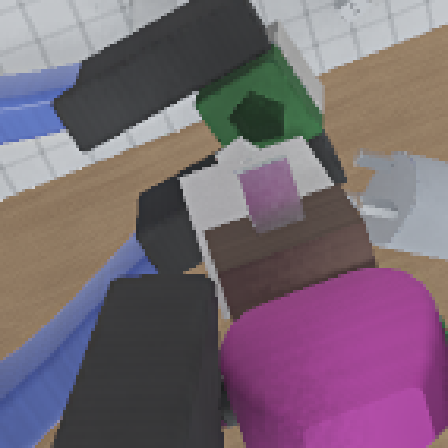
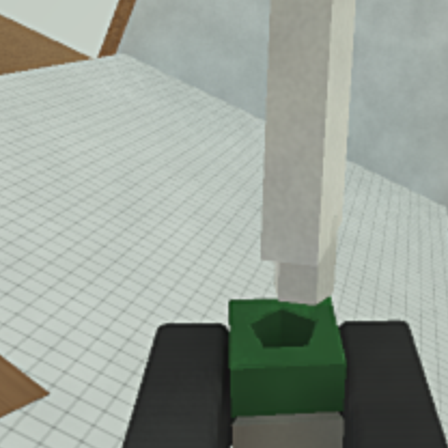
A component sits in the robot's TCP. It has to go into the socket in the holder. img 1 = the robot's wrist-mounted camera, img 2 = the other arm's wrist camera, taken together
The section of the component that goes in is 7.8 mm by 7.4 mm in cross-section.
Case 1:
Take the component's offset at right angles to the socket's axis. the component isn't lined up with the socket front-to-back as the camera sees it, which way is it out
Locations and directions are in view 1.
back, away from the camera
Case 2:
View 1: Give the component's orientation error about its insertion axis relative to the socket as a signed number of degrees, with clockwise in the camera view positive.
17°
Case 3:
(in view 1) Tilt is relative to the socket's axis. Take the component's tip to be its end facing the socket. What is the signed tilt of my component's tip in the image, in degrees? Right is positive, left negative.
-12°
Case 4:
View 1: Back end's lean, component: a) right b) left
a
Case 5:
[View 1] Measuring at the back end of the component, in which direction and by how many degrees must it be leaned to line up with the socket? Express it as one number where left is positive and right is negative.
+12°
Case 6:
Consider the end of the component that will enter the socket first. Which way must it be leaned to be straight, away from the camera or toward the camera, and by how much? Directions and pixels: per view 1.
Toward the camera, 6°
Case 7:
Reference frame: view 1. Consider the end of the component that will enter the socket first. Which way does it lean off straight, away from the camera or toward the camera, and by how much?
Away from the camera, 6°
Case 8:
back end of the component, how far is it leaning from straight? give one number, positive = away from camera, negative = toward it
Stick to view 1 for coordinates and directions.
-6°
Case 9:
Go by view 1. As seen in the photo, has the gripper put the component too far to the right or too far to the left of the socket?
It has put it too far to the left.
